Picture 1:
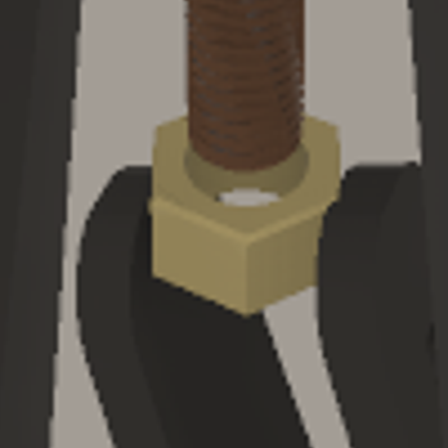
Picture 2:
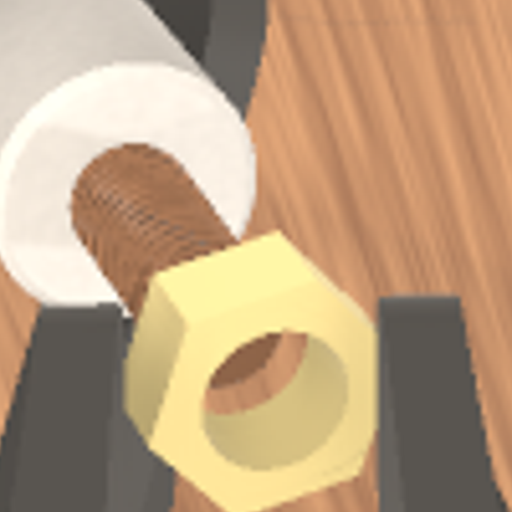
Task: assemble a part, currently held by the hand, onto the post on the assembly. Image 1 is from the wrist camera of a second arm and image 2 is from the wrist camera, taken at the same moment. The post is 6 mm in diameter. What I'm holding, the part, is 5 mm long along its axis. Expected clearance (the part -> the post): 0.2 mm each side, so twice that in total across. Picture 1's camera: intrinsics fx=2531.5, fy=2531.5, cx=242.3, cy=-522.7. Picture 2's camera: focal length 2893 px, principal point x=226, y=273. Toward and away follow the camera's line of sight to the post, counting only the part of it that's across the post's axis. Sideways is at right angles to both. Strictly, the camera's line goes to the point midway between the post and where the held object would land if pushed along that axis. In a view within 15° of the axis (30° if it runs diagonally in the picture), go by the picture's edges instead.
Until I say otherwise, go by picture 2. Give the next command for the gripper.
It's lined up and straight, so push it straight on.
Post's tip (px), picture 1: x=245, y=134
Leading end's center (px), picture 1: x=246, y=160
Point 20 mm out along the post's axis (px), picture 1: x=246, y=414
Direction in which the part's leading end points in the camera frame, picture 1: [0.00, -0.88, -0.47]
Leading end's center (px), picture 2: x=236, y=346
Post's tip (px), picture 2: x=222, y=330
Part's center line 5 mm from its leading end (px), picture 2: x=274, y=400
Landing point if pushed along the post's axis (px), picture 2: x=222, y=327
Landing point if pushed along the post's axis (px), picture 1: x=246, y=132
